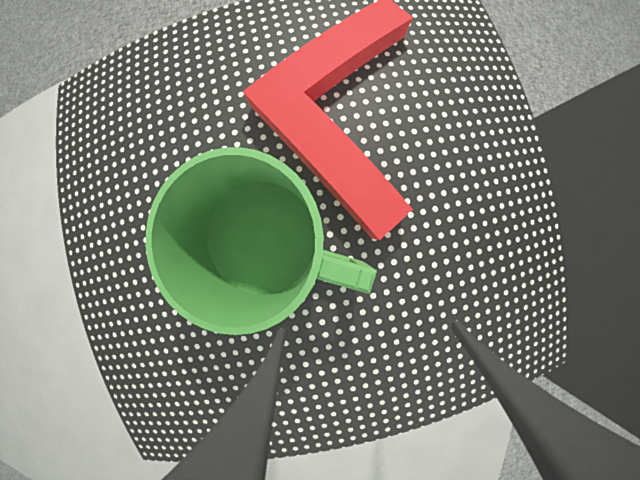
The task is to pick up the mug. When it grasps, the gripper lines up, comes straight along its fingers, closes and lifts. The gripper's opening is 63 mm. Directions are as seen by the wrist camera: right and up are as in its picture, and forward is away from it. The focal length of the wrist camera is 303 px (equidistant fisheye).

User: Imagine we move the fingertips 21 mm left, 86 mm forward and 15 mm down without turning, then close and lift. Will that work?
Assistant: No

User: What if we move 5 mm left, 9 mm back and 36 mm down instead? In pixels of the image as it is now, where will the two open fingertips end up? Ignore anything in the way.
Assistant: (271, 428) and (437, 418)

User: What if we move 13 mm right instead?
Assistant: (322, 333) and (480, 322)

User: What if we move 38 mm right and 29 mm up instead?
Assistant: (393, 253) and (531, 249)

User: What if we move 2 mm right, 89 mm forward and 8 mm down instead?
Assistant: (303, 304) and (398, 301)

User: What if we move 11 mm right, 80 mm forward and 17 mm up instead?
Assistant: (316, 267) and (416, 264)

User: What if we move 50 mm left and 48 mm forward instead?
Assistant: (204, 302) and (321, 303)

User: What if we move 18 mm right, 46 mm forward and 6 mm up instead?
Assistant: (330, 295) and (446, 290)

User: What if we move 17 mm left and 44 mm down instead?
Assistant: (249, 429) and (402, 426)
